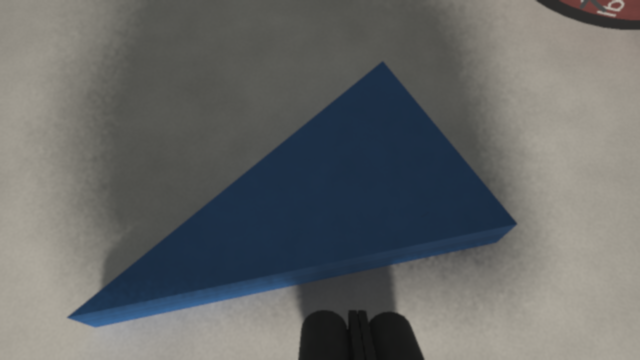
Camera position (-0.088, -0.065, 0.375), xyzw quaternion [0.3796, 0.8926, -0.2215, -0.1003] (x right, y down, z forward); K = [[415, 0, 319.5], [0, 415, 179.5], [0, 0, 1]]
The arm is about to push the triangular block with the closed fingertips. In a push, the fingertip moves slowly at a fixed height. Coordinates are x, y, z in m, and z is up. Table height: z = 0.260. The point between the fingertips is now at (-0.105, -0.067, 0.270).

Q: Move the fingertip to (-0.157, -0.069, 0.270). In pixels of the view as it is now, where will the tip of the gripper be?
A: (474, 191)

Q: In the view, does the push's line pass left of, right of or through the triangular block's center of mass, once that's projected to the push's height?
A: Right of it

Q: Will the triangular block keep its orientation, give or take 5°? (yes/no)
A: no
